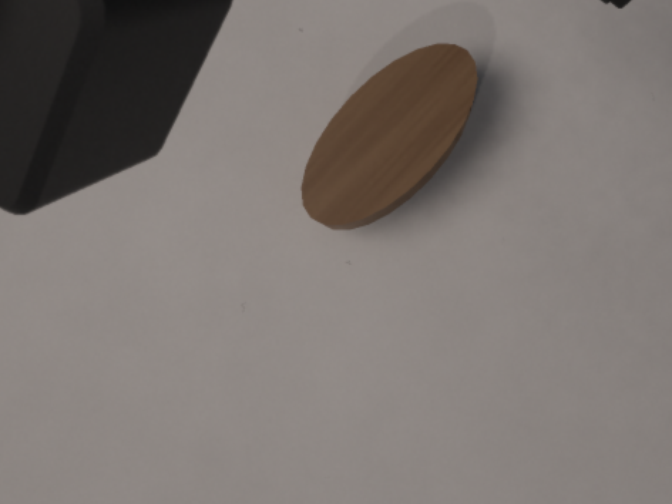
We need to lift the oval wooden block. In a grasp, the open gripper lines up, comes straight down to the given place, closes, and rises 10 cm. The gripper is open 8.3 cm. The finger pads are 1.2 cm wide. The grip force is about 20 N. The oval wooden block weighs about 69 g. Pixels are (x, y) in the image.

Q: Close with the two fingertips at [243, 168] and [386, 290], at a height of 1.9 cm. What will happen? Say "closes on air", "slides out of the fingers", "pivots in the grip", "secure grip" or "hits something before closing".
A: slides out of the fingers
